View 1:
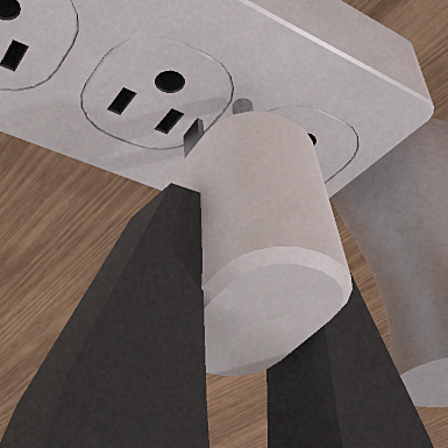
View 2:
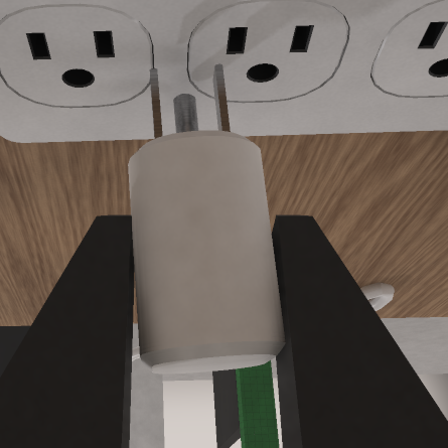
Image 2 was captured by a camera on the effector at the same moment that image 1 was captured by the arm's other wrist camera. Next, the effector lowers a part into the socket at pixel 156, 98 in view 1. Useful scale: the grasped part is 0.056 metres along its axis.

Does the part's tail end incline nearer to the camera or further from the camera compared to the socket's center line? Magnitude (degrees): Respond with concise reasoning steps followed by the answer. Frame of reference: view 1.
Tip at [227, 122]
50 mm back along its center line: [252, 297]
If it were straight, that would be at [241, 318]
The difference has a component of 18.2 px nearer to the camera
At about 2.67 px/mm, that's 18.2 / 2.67 = 6.8 mm
Its tail end leans asin(6.8 / 50) = 8° that way, so its tip points further from the camera
=> nearer, 8 degrees

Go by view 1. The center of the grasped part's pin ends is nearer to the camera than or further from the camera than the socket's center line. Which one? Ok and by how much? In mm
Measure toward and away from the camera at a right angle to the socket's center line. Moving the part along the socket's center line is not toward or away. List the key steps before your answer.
View 1: tip at [227, 122], socket at [156, 98]
View 2: tip at [184, 84], socket at [265, 56]
Let g be the gap along the axis, d the offset away from view 1's camera, and s the offset to the right in view 1
s ≈ 16.2 mm
In view 1 it looks 5.1 mm out along the axis: 0.69 g + 0.72 d - 0.05 s = 5.1
In view 2 it looks 3.5 mm out along the axis: 0.81 g - 0.55 d + 0.22 s = 3.5
Solving: g = 3.3 mm, d = 5.0 mm
=> further, 5.0 mm

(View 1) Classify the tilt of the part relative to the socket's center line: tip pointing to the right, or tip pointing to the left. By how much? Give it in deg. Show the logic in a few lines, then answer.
Tip at [227, 122]
50 mm back along its center line: [252, 297]
If it were straight, that would be at [241, 318]
The difference has a component of 10.0 px to the right
At about 5.52 px/mm, that's 10.0 / 5.52 = 1.8 mm
Its tail end leans asin(1.8 / 50) = 2° that way, so its tip points to the left
=> left, 2 degrees

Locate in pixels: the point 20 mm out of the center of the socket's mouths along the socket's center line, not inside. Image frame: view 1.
[155, 164]

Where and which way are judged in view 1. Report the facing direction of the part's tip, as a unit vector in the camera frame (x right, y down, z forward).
[-0.07, -0.67, 0.74]

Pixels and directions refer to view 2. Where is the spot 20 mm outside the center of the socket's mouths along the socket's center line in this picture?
[276, 142]

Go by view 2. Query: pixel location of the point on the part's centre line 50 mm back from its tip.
[208, 332]

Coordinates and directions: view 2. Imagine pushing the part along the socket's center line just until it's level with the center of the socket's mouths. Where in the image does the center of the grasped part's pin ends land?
[184, 71]

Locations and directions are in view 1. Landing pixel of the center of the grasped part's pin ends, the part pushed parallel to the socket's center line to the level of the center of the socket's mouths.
[226, 112]

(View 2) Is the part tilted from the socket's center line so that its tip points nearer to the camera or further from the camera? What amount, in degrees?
nearer, 8 degrees
